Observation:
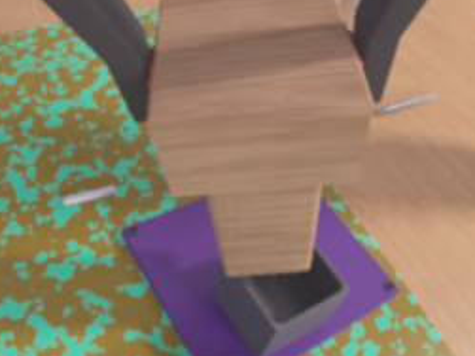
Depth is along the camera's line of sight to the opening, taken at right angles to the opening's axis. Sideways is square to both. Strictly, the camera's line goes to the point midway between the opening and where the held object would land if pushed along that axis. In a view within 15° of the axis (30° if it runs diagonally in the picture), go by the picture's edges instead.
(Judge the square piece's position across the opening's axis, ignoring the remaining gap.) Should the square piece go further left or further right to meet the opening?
right

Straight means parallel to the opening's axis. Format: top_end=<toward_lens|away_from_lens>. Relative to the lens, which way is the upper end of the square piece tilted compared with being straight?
top_end=toward_lens

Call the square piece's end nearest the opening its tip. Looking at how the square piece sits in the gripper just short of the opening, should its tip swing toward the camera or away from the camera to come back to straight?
Its tip should swing 13° toward the camera.

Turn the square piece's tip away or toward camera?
toward

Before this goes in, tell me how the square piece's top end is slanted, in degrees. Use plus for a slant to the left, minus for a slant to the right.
+10°

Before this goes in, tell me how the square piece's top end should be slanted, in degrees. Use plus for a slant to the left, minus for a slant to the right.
-10°

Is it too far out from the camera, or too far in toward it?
Too far out from the camera, 7.8 mm.

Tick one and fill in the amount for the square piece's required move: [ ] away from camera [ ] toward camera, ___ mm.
Toward camera, 7.8 mm

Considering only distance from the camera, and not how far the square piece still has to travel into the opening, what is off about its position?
It is too far from the camera

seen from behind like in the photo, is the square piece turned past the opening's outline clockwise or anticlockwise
clockwise
